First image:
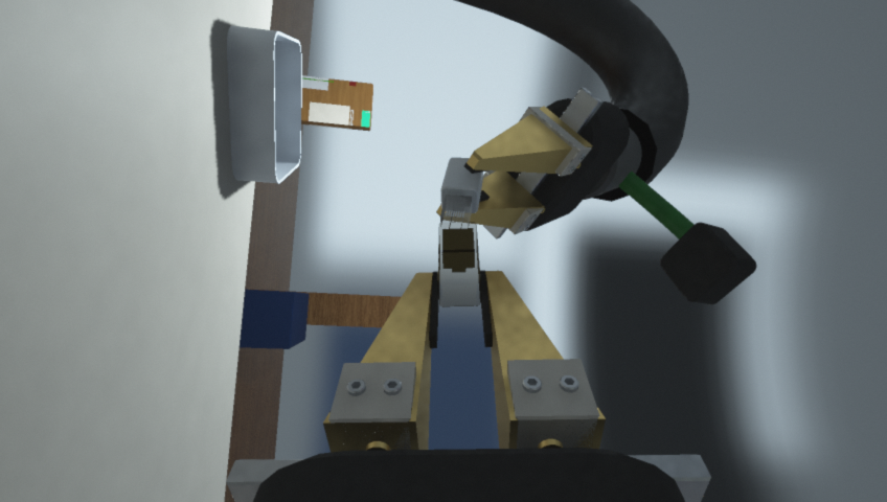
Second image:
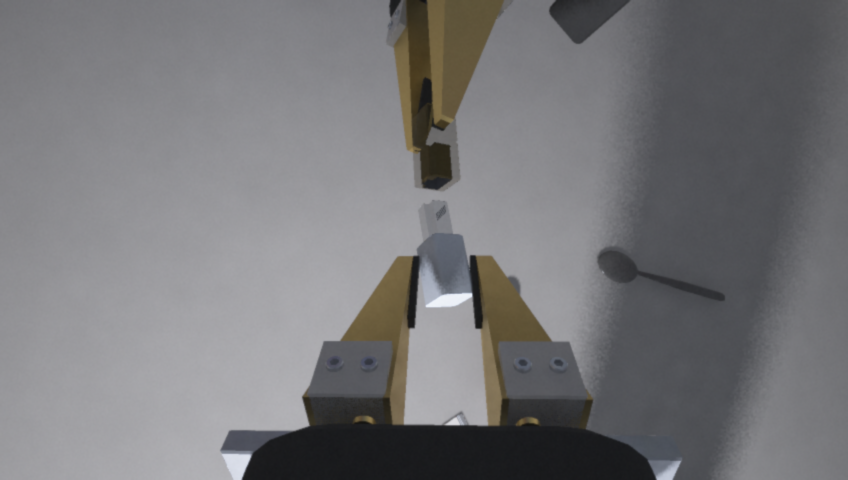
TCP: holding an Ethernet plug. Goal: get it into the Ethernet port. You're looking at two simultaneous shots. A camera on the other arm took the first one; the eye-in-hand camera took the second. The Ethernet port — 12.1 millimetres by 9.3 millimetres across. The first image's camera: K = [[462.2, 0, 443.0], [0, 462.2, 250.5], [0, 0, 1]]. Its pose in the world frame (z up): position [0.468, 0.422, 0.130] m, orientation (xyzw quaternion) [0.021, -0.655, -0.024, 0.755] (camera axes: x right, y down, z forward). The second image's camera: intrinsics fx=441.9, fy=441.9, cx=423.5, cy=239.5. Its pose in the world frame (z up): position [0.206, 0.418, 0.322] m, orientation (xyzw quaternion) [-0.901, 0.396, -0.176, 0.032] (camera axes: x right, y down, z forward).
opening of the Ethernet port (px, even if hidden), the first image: [458, 235]
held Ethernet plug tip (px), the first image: [454, 223]
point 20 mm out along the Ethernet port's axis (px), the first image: [457, 204]
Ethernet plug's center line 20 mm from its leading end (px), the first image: [460, 194]
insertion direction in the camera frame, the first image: [-0.01, 0.68, -0.73]
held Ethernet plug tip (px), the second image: [432, 207]
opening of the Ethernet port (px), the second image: [437, 183]
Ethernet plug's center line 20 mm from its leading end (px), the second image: [441, 253]
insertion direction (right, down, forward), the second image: [-0.05, -0.96, 0.26]
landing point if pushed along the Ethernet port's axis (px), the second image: [431, 184]
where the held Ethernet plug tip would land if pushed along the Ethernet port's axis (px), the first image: [454, 239]
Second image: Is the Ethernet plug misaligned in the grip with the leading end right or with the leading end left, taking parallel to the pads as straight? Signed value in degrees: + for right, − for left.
-9
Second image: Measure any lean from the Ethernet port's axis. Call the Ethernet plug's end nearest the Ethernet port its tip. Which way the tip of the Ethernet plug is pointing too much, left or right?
It points too much to the left.
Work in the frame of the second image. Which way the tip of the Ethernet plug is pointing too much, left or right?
It points too much to the left.
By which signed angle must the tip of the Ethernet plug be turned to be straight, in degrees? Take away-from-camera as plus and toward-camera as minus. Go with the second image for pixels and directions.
-7°
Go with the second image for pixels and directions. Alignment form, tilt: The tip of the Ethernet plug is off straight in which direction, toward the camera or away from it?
The tip is off straight by 7° away from the camera.
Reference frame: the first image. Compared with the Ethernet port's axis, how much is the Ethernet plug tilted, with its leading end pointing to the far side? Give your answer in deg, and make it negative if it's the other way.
2
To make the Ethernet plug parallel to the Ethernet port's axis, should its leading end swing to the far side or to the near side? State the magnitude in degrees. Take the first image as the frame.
2° to the near side
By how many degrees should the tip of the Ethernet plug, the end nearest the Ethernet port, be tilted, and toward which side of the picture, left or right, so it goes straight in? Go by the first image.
9° to the right
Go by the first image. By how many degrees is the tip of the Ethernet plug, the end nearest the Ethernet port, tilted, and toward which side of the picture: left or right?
9° to the left
